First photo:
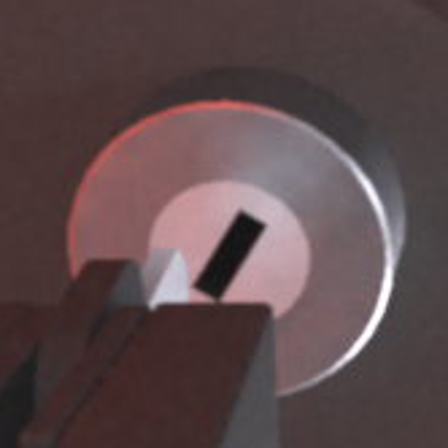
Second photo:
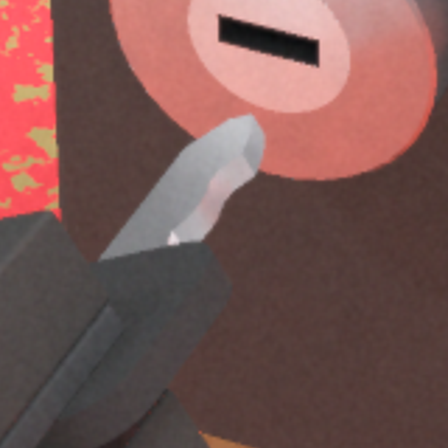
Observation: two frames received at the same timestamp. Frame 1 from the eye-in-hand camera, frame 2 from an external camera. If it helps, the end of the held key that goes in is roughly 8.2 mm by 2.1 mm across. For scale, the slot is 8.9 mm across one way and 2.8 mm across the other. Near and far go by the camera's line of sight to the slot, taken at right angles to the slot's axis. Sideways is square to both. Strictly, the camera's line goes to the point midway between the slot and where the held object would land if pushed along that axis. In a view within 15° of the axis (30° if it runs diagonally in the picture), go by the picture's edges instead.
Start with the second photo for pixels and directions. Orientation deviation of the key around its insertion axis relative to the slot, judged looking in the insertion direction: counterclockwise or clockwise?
counterclockwise

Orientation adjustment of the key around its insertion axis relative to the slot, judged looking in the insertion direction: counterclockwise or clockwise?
clockwise

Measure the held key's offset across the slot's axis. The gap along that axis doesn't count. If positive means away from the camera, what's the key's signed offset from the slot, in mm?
+2.3 mm

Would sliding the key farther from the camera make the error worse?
Yes

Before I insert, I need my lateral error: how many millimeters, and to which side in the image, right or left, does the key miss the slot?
2.4 mm, right

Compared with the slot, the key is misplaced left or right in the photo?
Right
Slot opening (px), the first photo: (229, 256)
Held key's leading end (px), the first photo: (174, 281)
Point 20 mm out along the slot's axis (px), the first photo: (182, 354)
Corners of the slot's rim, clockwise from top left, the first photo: (239, 208), (268, 224), (219, 302), (191, 286)
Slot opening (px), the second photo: (268, 40)
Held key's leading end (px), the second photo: (246, 127)
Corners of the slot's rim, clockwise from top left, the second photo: (217, 13), (320, 40), (319, 67), (218, 41)
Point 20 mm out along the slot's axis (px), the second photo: (169, 190)
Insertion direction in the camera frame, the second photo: [0.38, -0.57, 0.73]
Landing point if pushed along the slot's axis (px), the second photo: (281, 74)
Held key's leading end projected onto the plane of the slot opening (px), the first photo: (192, 248)
